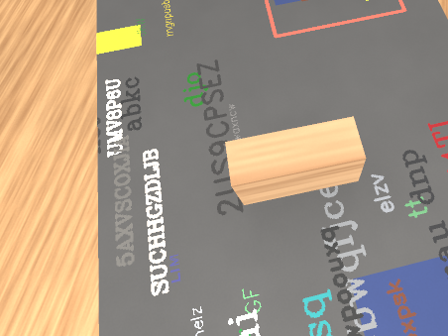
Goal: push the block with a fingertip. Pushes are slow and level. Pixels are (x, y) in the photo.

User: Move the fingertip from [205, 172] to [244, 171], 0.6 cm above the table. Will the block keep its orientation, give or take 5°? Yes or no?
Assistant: Yes
